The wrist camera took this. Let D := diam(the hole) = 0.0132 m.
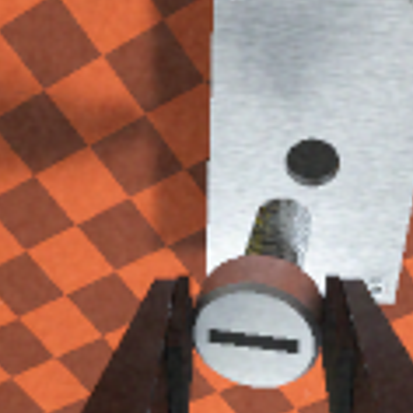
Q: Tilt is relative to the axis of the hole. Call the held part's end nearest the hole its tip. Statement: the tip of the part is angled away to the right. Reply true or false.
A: true
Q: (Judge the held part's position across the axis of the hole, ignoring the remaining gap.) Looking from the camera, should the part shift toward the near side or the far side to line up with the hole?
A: Far side
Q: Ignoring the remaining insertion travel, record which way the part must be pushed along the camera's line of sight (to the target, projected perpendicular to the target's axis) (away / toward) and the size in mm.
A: Away, 4.9 mm
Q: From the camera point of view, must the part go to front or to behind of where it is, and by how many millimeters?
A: To behind, 4.9 mm
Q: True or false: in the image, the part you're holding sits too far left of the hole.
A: True
